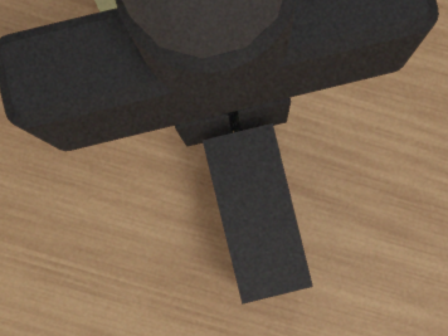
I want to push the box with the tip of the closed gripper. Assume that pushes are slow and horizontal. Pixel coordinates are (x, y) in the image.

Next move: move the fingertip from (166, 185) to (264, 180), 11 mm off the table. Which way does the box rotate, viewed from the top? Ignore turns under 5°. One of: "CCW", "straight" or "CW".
CW
